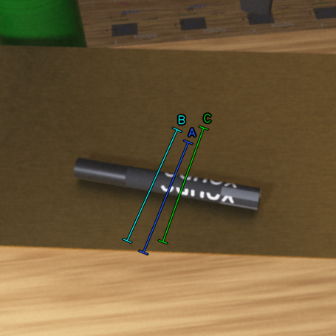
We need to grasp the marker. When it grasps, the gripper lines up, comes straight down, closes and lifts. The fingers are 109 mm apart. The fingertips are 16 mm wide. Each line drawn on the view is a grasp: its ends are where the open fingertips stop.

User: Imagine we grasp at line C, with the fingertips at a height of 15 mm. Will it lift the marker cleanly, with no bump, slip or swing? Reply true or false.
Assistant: false
